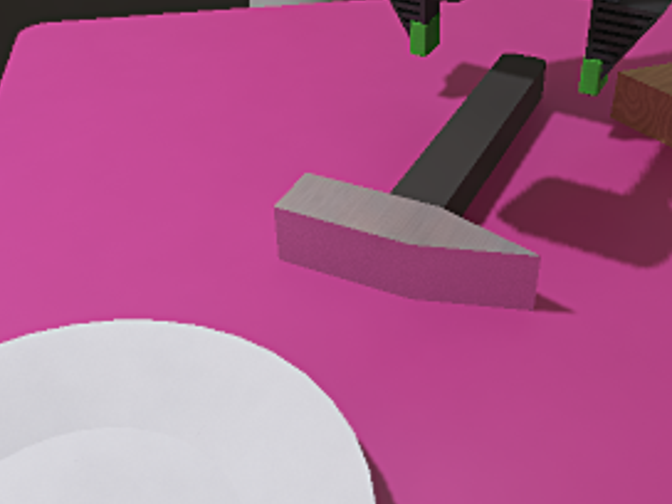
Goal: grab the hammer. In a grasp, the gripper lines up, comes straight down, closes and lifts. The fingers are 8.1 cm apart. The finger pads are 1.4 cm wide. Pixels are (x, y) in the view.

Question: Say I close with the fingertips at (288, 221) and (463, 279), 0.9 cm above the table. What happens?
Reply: A finger hits the hammer on the way in.
